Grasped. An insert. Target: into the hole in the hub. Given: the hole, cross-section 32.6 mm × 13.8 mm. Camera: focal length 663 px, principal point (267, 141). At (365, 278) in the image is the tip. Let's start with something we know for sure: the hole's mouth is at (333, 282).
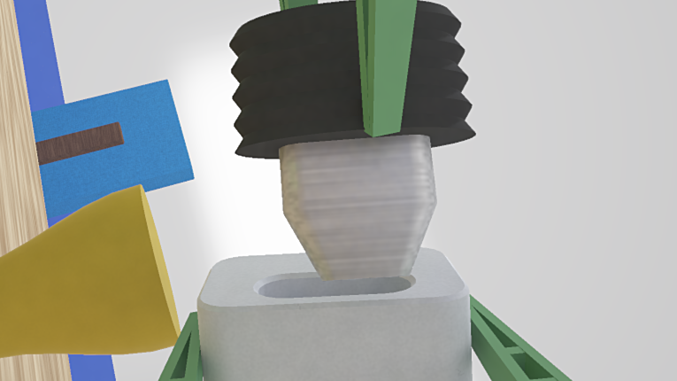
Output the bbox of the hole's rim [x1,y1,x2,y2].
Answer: [258, 270, 410, 296]
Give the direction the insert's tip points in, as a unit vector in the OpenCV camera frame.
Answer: [0.06, 0.97, -0.23]
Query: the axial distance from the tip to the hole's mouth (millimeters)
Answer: 7.6 mm
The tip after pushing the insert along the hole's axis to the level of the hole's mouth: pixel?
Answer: (367, 318)
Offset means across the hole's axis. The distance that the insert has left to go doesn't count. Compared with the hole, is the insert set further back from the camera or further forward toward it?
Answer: Further forward
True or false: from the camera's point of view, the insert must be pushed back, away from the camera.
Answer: True
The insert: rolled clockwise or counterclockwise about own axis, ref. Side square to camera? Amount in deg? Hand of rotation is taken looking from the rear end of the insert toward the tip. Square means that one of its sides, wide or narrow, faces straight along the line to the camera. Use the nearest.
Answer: Counterclockwise, 4°
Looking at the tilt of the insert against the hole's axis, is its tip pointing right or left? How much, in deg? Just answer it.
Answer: Right, 2°
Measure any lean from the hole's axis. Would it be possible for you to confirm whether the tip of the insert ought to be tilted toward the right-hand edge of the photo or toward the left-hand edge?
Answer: It ought to be tilted toward the left-hand edge.
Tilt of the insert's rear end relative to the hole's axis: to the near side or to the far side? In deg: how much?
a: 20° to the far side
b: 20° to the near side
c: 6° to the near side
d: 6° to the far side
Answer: a
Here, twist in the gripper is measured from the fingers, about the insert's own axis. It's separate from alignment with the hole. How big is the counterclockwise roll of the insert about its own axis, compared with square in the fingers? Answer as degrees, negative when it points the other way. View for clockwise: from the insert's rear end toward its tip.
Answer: -25
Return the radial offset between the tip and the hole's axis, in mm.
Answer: 21.0 mm
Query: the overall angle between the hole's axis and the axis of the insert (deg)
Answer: 20°
